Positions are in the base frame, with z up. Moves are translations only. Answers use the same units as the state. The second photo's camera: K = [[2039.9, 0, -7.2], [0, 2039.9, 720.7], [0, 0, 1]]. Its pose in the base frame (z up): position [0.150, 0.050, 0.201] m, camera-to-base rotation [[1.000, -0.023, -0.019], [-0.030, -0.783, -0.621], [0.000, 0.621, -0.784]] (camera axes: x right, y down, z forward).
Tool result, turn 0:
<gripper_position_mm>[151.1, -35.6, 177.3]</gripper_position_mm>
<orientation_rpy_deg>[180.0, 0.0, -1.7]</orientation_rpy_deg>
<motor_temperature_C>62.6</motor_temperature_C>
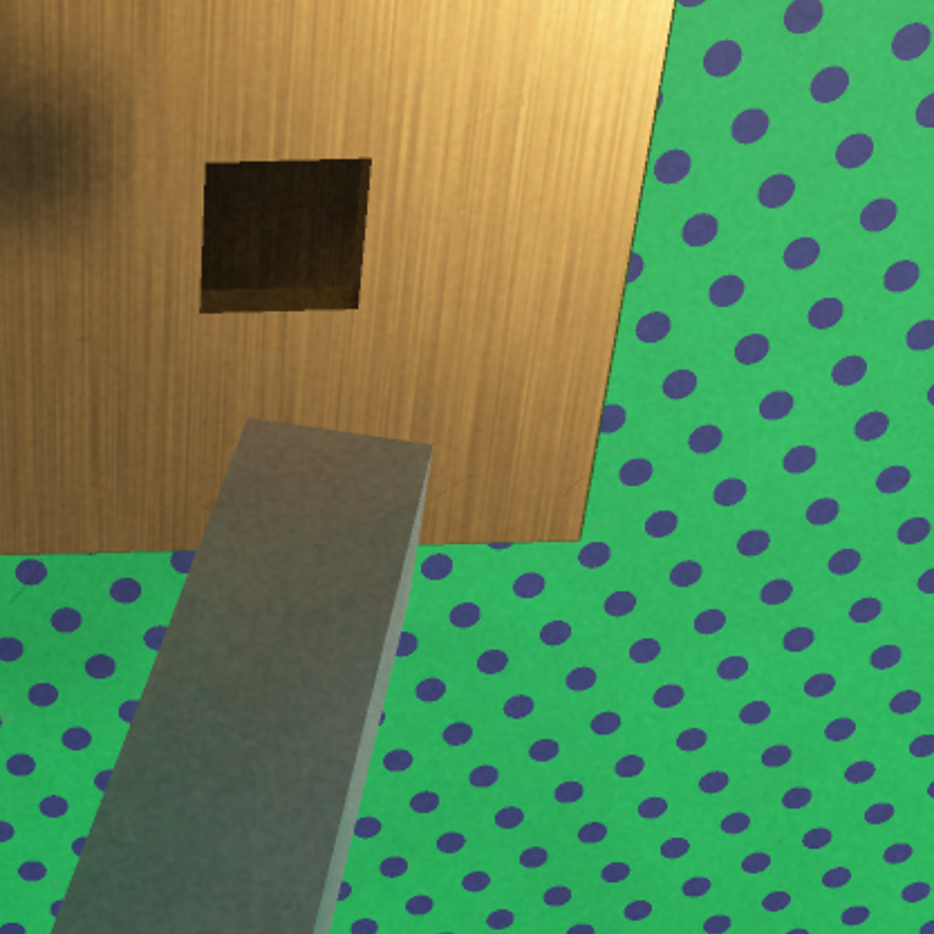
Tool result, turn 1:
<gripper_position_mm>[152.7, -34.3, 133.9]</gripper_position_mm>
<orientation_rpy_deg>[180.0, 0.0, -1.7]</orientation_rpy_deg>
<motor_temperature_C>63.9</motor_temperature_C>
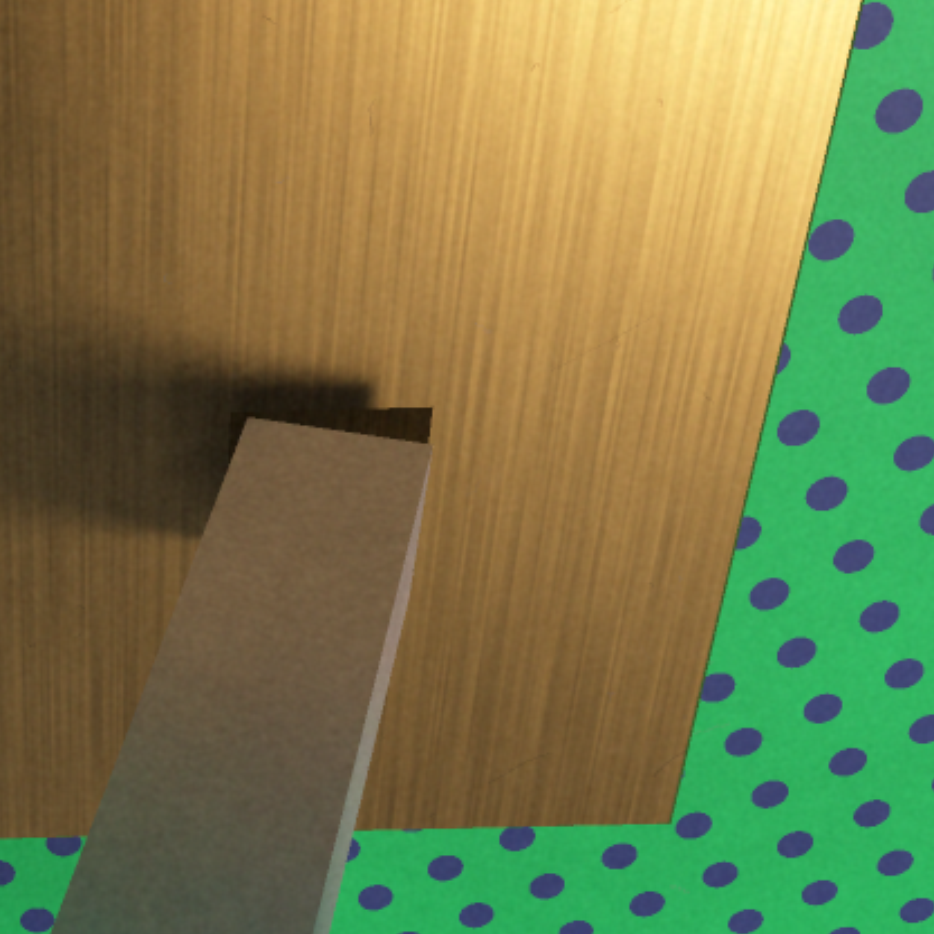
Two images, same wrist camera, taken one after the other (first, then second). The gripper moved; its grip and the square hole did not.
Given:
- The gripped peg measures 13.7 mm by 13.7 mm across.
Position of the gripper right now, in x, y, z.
[152.7, -34.3, 133.9]

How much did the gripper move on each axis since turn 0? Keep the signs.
[1.6, 1.3, -43.4]
